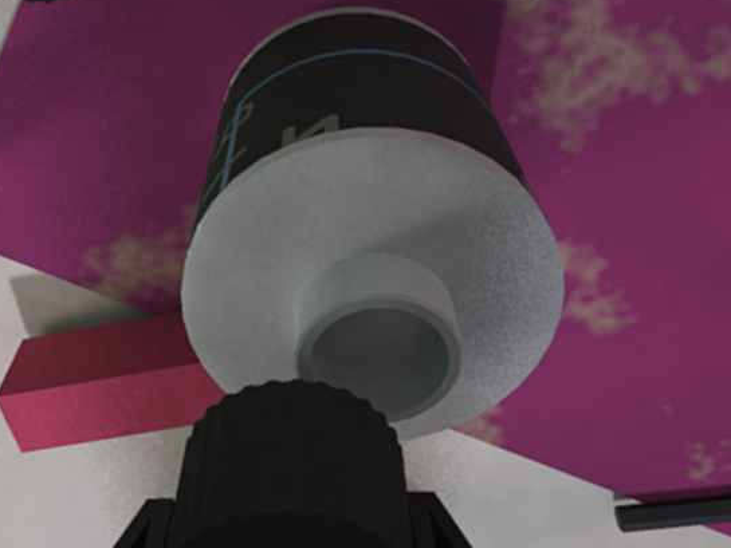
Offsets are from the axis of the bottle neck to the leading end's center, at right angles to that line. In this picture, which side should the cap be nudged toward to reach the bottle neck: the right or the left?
It should be nudged toward the right.

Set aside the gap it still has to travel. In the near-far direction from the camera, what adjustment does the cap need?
Move it nearer the camera.

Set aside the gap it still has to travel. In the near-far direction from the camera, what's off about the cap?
It's too far from the camera.

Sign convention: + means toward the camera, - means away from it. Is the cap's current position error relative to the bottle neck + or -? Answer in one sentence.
The error is -.
